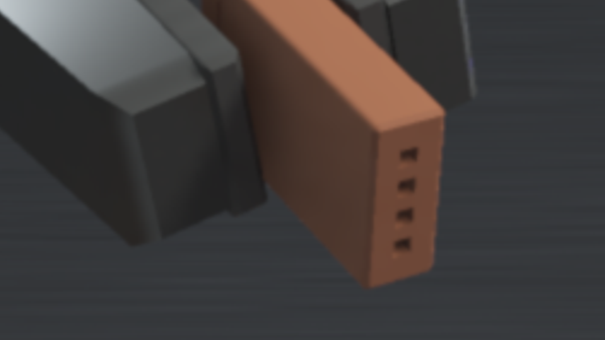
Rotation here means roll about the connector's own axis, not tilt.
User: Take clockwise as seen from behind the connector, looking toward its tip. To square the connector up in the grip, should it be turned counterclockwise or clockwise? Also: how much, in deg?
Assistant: clockwise, 11°
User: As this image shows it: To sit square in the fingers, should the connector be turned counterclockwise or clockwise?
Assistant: counterclockwise
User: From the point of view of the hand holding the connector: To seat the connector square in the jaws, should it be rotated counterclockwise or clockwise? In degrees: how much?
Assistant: clockwise, 11°
